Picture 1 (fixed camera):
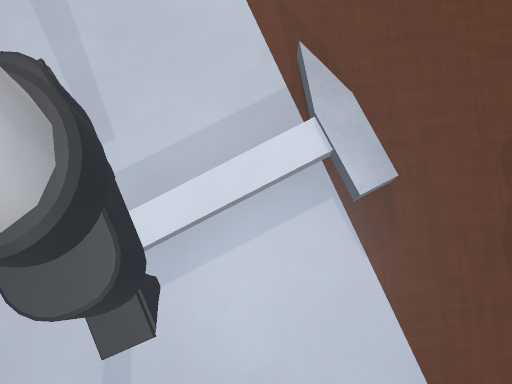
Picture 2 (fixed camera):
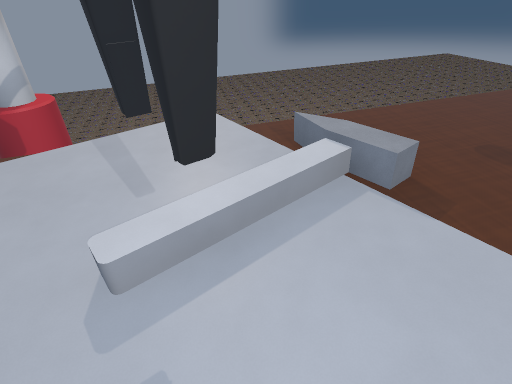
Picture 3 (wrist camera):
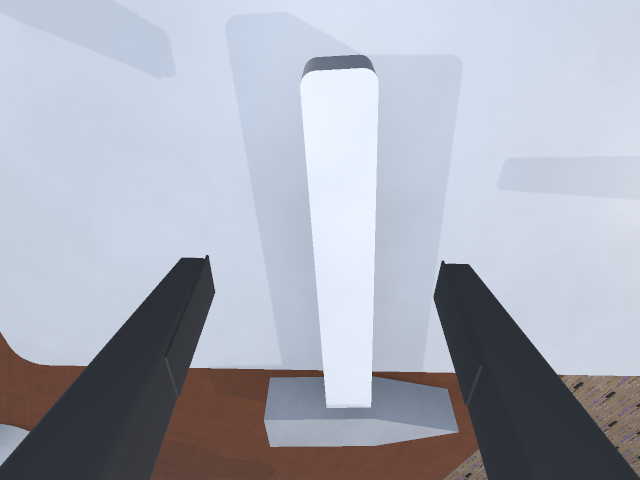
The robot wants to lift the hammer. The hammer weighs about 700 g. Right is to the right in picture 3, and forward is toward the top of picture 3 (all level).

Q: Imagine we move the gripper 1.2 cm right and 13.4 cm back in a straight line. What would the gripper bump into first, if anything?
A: Nothing
